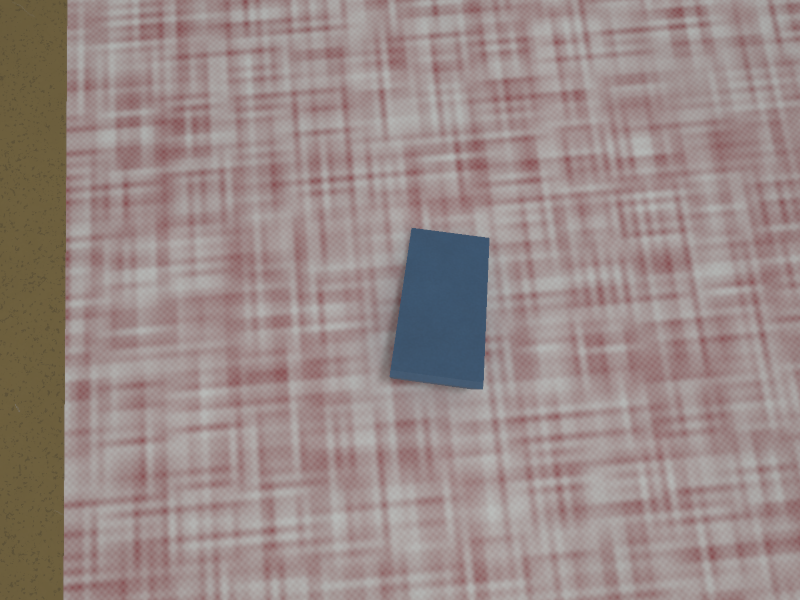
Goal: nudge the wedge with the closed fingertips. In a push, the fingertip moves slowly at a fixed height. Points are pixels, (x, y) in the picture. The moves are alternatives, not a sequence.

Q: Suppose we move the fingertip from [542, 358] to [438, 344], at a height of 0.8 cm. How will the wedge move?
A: It slides, and turns clockwise by about 25° (seen from above).

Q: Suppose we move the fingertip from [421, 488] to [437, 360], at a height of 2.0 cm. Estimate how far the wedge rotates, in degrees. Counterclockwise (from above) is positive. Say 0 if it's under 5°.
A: 0

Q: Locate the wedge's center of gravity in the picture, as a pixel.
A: [440, 324]

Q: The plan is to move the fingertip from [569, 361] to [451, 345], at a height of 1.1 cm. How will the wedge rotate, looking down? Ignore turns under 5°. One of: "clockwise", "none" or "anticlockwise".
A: clockwise

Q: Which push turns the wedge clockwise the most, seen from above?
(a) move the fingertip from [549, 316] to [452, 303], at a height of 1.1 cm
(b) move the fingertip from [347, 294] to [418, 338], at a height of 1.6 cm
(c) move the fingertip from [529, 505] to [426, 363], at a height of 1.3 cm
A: (c)

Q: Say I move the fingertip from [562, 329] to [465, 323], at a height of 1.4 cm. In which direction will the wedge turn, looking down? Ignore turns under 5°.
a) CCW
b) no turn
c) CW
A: b

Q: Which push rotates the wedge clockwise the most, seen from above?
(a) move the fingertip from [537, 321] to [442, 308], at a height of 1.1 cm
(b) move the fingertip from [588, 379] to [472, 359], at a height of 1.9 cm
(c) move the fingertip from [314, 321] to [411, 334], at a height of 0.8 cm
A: (b)
